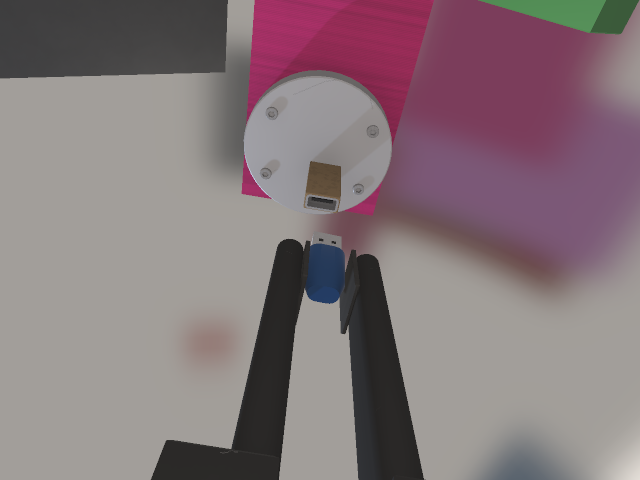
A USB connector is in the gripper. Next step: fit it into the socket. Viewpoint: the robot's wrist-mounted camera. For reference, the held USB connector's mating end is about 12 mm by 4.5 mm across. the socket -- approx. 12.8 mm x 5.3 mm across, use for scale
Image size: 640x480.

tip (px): (326, 237)
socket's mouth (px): (321, 203)
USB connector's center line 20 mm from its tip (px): (324, 266)
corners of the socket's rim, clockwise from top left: (308, 196), (336, 200), (334, 210), (306, 206)
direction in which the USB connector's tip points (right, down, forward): [0.05, -0.56, 0.83]
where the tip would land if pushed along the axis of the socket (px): (328, 215)
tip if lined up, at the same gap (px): (320, 225)

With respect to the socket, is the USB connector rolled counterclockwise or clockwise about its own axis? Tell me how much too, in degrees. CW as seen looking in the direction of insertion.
2° clockwise

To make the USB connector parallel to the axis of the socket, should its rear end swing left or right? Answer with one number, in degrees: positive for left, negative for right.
0

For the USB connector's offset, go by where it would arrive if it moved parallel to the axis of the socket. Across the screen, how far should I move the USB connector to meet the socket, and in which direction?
3.2 mm to the left

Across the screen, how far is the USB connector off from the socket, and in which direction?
3.2 mm to the right

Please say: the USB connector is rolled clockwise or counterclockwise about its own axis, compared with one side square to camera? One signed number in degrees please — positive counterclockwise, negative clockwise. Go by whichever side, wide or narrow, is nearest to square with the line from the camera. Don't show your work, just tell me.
-9

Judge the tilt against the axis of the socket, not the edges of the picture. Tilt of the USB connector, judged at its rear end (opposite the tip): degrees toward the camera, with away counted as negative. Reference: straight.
2°

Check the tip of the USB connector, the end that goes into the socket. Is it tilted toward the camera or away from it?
Away from it

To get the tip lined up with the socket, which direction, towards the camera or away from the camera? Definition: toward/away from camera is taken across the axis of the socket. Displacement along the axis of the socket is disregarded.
towards

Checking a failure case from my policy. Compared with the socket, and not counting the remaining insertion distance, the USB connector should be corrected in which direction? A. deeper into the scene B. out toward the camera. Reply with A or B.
B
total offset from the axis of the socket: 6.8 mm
